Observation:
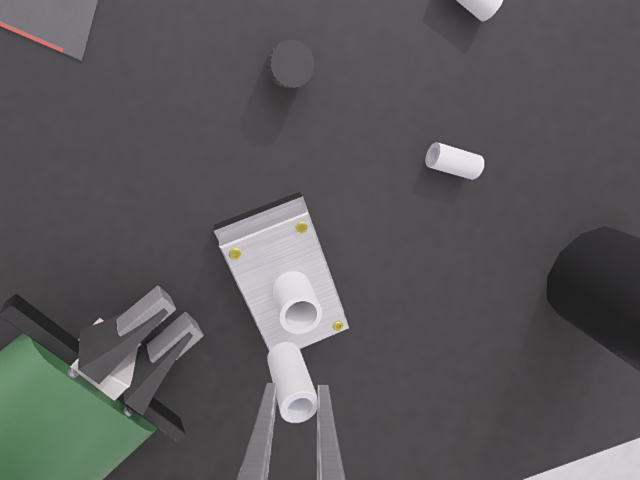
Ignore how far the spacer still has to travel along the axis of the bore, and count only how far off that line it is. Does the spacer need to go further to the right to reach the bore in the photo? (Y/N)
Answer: Y

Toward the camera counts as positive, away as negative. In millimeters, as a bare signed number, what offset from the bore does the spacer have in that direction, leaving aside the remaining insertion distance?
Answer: -5.5

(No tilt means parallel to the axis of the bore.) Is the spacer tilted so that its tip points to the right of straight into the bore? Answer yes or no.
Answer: no
